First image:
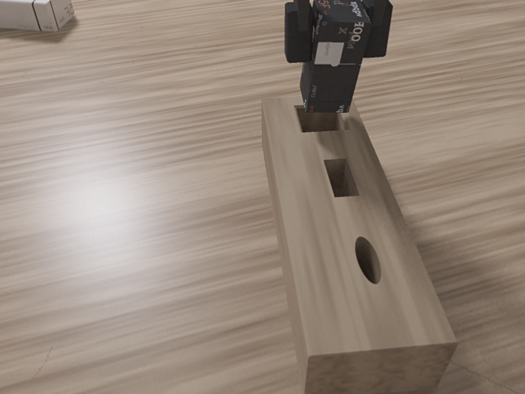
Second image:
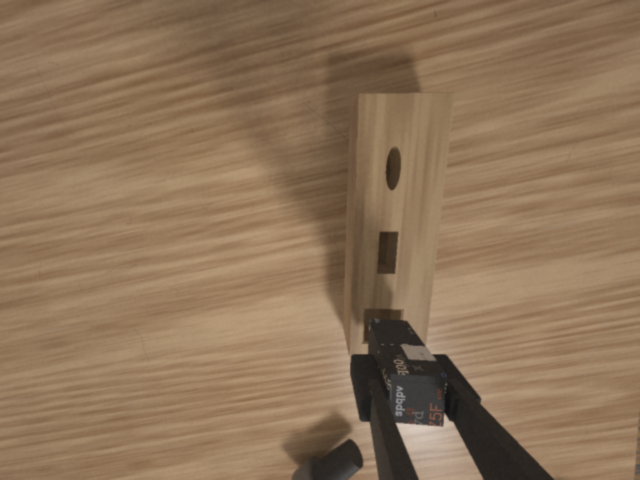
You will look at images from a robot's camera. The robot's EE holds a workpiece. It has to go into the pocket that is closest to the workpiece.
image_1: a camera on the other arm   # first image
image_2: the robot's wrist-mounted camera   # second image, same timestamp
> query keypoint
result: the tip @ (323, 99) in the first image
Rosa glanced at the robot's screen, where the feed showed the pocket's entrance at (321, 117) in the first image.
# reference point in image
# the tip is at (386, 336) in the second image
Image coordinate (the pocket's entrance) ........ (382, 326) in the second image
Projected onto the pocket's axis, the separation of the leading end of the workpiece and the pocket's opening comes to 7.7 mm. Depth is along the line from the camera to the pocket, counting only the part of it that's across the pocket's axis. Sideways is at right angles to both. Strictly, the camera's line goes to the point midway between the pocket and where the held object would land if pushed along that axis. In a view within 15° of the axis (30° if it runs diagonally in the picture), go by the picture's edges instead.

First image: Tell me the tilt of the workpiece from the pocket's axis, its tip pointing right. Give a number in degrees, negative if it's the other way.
-6
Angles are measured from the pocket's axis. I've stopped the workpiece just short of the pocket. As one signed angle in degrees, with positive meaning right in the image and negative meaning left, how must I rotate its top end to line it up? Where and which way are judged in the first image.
-6°
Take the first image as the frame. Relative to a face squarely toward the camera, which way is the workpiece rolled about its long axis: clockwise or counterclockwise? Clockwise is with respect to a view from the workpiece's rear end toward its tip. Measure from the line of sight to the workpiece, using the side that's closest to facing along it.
counterclockwise
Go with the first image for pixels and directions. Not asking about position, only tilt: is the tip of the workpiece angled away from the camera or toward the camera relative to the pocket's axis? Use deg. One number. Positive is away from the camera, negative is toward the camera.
5
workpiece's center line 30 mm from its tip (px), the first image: (338, 26)
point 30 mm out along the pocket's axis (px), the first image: (327, 43)
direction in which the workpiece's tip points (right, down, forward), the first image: [-0.08, 0.65, 0.75]
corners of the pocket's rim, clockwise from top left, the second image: (365, 310), (402, 310), (399, 342), (363, 342)
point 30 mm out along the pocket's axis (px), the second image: (407, 376)
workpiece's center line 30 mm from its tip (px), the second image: (409, 385)
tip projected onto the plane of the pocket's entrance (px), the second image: (381, 326)
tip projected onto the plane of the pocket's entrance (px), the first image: (321, 117)
